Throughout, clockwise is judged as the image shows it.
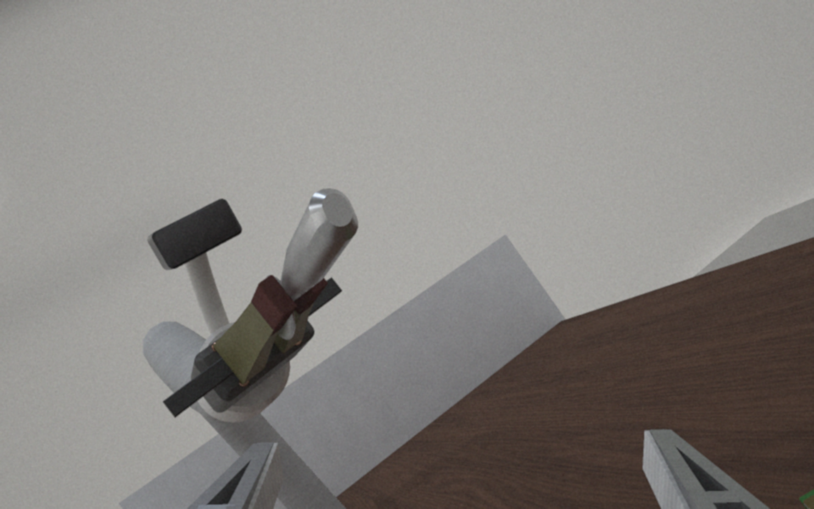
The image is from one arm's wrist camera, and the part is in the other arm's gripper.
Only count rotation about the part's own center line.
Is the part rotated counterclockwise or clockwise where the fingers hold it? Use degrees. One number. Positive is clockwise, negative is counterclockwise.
+15
